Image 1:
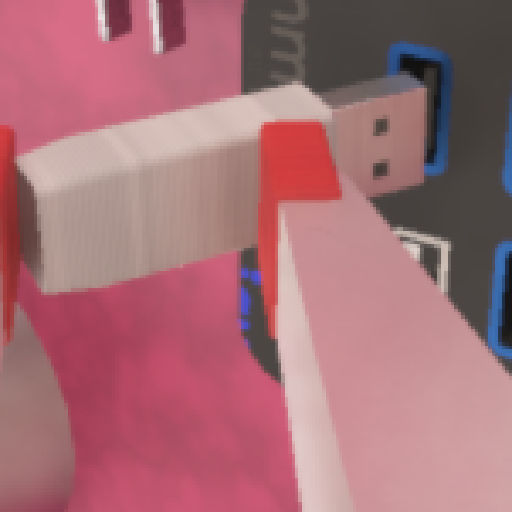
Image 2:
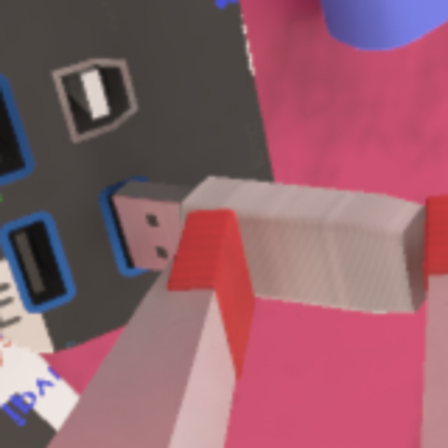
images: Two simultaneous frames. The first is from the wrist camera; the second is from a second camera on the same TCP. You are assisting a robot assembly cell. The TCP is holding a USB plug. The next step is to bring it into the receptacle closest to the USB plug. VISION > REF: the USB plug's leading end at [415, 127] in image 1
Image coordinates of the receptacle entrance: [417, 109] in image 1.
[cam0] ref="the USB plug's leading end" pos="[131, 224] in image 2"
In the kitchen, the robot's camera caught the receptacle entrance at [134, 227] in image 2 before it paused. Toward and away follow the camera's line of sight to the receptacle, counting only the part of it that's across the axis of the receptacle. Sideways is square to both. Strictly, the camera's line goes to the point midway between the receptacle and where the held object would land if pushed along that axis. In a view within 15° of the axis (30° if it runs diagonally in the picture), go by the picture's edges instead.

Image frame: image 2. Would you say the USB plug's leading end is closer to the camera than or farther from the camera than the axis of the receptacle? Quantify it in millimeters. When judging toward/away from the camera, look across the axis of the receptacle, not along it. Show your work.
Image 2: tip at [131, 224], receptacle at [134, 227]
Image 1: tip at [415, 127], receptacle at [417, 109]
Let g be the gap along the axis, d the offset away from image 2's camera, and s the offset to the right in image 2
s ≈ 0.1 mm
In image 2 it looks -0.5 mm out along the axis: 0.54 g + 0.84 d = -0.5
In image 1 it looks 1.5 mm out along the axis: 0.55 g - 0.39 d + 0.74 s = 1.5
Solving: g = 1.5 mm, d = -1.6 mm
Answer: closer, 1.6 mm
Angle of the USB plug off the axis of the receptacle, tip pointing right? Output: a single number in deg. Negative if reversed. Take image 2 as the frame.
-32
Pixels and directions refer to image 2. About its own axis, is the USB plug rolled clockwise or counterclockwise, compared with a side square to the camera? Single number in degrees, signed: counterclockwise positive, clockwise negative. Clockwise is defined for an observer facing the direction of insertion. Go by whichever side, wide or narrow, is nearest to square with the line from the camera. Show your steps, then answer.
Across its tip, its midline runs from [120, 187] to [142, 259]
Square to the camera, that would run from [136, 181] to [127, 266]
So it's rolled about 35° counterclockwise
Answer: 35
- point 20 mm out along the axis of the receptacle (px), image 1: [335, 183]
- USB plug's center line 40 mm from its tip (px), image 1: [73, 214]
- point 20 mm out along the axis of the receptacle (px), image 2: [191, 288]
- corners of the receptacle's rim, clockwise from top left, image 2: [105, 195], [140, 182], [160, 257], [127, 270]
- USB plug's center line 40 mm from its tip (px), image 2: [386, 255]
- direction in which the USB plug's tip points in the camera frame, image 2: [-0.93, -0.13, 0.35]
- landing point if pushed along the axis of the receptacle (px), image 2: [127, 219]
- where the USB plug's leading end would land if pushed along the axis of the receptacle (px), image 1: [421, 122]
